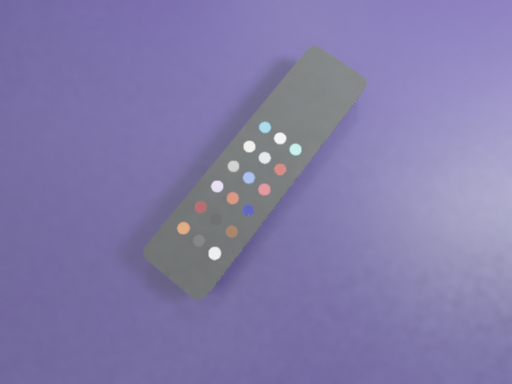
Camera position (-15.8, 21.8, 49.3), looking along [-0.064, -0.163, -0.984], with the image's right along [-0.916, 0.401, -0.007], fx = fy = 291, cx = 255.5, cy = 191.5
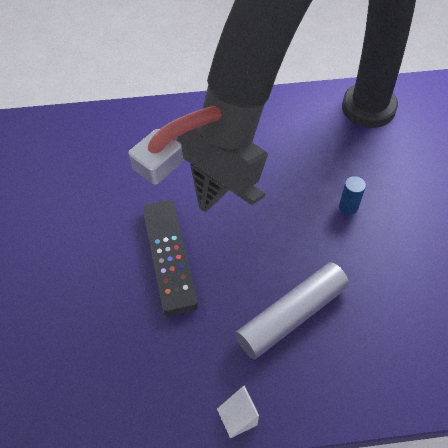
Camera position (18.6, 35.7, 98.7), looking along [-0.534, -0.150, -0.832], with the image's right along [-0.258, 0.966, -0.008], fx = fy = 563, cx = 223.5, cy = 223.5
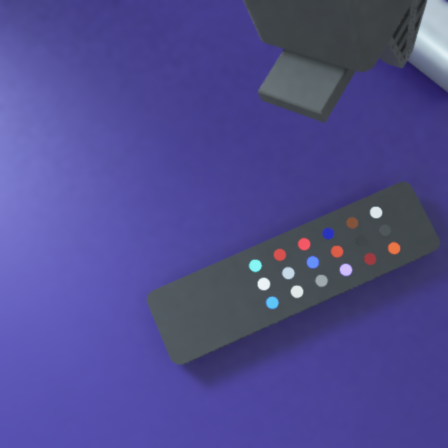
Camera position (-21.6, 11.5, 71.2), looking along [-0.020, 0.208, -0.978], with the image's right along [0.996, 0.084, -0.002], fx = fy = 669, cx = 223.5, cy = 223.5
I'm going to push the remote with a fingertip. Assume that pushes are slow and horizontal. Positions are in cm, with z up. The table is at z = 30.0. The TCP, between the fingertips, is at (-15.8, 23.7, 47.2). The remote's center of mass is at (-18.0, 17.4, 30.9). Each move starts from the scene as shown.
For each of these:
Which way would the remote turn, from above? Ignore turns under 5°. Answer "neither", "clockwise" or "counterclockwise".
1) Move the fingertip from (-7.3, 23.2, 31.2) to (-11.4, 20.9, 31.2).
neither
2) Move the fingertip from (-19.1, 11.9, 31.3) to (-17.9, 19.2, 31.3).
clockwise
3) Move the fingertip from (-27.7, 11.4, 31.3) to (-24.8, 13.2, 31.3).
neither
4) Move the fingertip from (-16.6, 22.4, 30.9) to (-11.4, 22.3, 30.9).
clockwise
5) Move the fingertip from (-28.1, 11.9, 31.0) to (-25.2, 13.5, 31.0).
neither
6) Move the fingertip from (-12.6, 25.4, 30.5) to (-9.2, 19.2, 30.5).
clockwise
